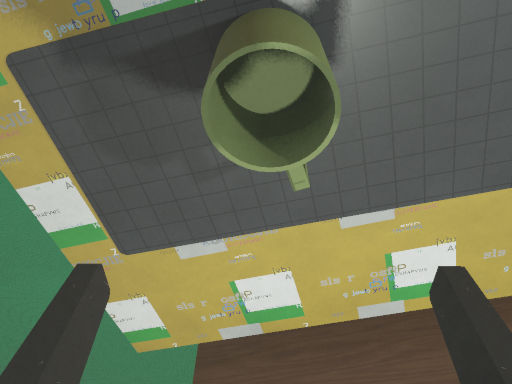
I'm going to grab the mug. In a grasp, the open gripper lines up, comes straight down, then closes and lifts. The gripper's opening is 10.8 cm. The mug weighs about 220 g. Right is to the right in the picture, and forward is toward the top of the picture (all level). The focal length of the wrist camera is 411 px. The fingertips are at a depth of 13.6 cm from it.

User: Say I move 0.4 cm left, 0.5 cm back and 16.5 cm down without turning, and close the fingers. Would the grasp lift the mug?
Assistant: Yes

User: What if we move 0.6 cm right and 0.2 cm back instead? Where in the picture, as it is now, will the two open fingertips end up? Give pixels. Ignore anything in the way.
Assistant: [126, 280] and [452, 283]

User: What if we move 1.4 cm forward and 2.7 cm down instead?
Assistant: [121, 196] and [418, 197]

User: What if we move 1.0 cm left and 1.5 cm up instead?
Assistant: [55, 314] and [415, 317]

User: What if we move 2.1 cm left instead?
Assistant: [43, 275] and [370, 277]

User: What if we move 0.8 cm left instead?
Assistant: [83, 276] and [410, 278]

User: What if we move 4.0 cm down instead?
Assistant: [137, 203] and [400, 204]

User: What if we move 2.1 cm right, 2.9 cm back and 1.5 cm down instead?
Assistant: [185, 300] and [456, 302]

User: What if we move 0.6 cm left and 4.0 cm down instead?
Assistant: [122, 203] and [385, 204]
